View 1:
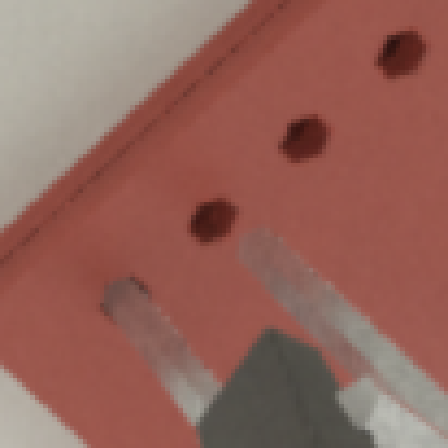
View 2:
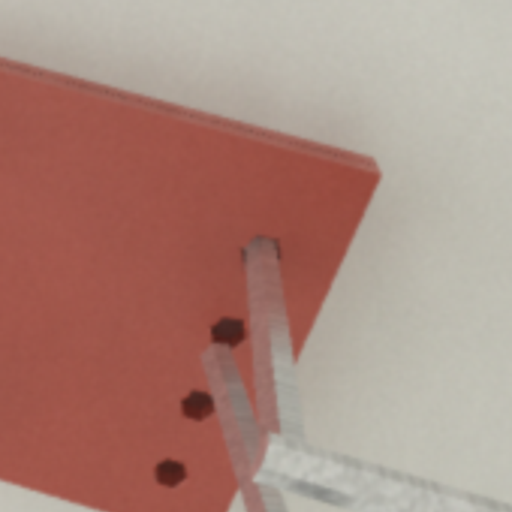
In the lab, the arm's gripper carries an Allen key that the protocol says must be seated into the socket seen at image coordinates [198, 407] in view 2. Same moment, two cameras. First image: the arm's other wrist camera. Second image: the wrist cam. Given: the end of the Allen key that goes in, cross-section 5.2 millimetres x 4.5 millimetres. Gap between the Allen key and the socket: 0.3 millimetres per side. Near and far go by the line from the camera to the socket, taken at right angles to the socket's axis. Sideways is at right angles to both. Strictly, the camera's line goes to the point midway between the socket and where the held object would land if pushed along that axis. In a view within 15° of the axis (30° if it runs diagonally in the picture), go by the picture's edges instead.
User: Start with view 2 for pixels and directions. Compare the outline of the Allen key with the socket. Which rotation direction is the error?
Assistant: Counterclockwise
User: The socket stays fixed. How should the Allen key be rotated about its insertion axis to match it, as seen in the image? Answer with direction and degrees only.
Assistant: clockwise 9 degrees
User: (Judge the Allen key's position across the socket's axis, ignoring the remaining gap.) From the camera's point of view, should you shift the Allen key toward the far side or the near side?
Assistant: The far side
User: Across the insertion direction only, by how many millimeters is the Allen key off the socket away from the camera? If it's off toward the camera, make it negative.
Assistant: -11.6 mm
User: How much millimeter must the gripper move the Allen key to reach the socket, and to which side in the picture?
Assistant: 2.8 mm to the left
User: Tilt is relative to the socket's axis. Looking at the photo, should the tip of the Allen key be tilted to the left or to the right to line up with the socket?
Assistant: To the right.
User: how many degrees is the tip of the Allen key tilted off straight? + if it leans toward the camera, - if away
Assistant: +2°
